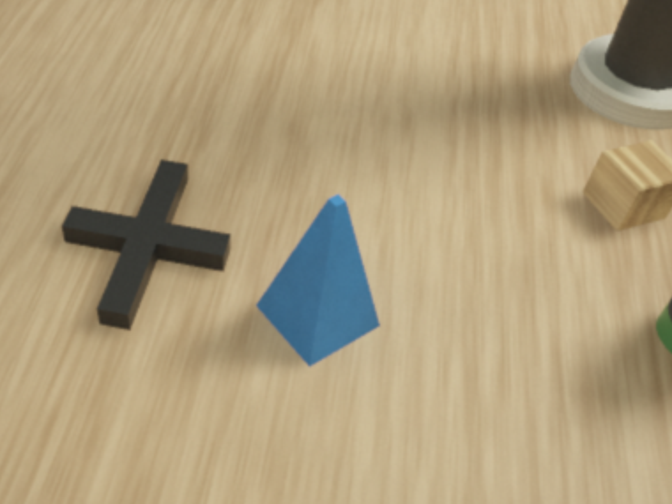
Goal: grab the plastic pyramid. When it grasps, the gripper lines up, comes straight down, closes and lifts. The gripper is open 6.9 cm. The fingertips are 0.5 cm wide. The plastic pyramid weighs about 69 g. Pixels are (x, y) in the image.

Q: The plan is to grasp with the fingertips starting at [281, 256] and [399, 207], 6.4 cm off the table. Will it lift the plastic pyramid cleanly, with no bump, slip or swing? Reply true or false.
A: true
